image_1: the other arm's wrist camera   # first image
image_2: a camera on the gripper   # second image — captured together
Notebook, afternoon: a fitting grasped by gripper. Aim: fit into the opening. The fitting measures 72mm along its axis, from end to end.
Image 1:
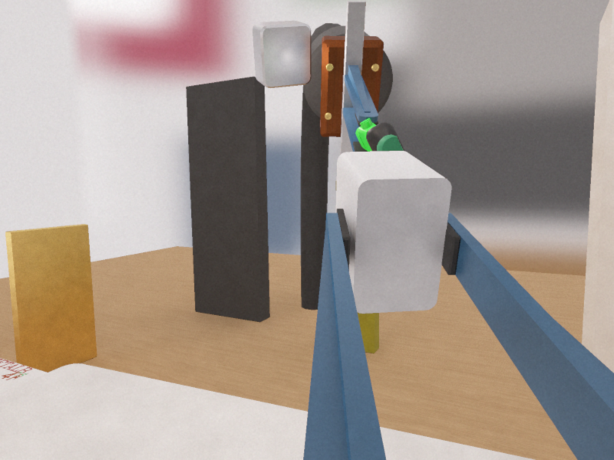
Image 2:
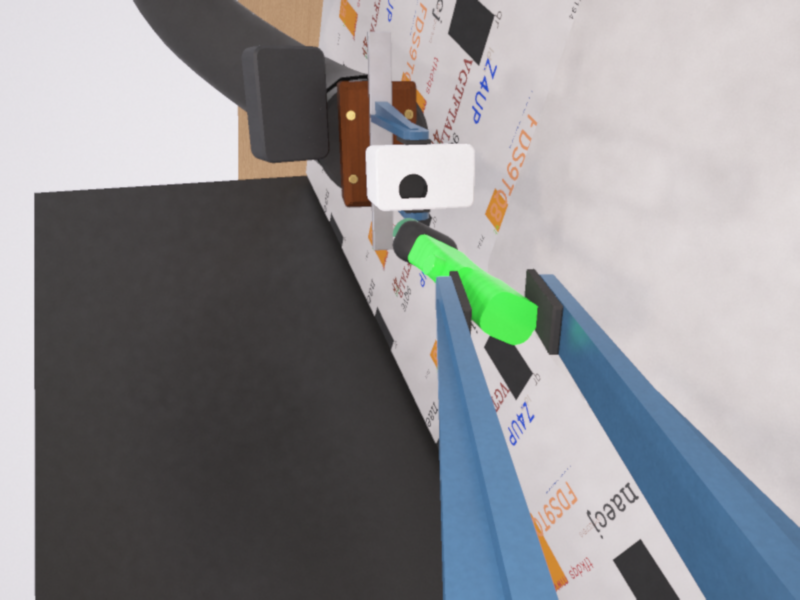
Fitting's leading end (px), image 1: (394, 149)
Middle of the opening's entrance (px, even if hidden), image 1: (383, 193)
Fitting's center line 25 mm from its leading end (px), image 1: (382, 144)
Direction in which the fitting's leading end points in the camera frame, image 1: [0.01, 0.27, -0.96]
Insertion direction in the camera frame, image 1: [0.09, 0.37, -0.92]
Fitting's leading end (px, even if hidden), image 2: (407, 233)
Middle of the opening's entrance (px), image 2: (413, 189)
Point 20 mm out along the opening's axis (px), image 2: (424, 194)
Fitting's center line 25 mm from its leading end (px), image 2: (433, 254)
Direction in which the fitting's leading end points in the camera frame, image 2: [-0.27, -0.34, 0.90]
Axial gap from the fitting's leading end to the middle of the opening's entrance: 28.5 mm
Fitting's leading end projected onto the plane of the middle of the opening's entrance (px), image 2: (393, 220)
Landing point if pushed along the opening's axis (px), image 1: (420, 168)

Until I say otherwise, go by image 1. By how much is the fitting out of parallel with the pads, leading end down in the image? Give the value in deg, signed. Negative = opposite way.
-14

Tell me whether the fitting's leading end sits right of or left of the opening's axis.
Right

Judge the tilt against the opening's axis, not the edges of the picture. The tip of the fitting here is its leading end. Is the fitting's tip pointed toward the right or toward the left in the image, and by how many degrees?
Toward the left, 5°

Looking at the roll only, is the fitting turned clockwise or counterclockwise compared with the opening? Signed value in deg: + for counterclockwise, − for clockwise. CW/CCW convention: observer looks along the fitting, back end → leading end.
-28

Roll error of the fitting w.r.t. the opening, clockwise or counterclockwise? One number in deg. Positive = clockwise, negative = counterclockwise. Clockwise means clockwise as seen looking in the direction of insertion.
28

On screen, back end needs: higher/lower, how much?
Higher, 6°

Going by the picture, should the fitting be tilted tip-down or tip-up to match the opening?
tip-down

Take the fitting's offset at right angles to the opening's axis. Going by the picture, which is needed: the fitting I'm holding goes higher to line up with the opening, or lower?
lower
